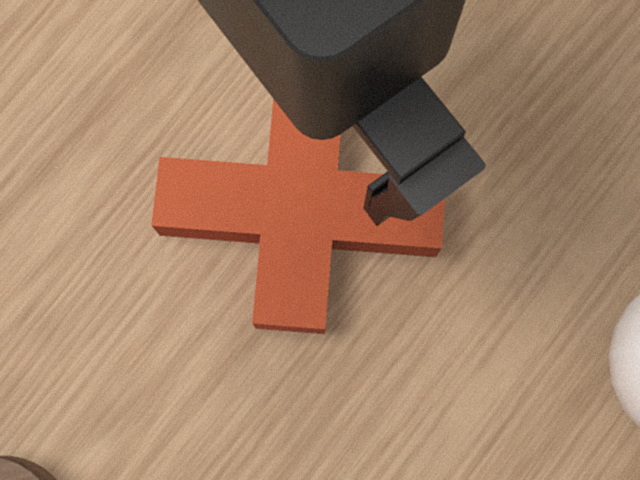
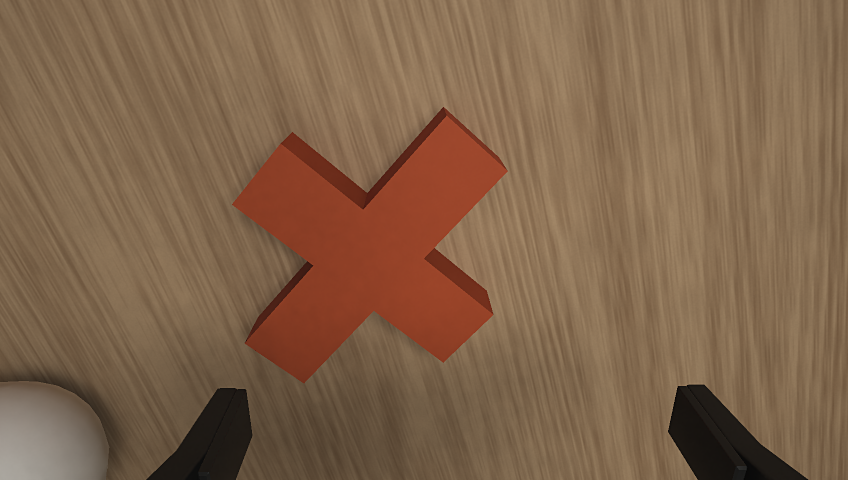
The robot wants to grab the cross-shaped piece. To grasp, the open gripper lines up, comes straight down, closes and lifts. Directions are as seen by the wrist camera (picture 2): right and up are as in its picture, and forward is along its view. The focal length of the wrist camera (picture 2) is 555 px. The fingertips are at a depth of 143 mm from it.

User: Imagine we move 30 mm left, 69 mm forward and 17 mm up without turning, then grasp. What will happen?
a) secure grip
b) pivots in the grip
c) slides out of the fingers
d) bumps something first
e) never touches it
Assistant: a

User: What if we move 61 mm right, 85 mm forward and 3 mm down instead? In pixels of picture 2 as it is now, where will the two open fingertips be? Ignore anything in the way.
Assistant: (463, 354) and (726, 353)

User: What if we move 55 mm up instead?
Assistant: (250, 196) and (671, 196)

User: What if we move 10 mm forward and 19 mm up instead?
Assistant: (261, 330) and (655, 328)

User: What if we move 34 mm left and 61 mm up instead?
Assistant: (115, 173) and (539, 173)

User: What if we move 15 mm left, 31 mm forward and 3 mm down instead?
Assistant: (233, 390) and (580, 387)

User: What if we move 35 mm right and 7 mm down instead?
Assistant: (388, 439) and (808, 435)
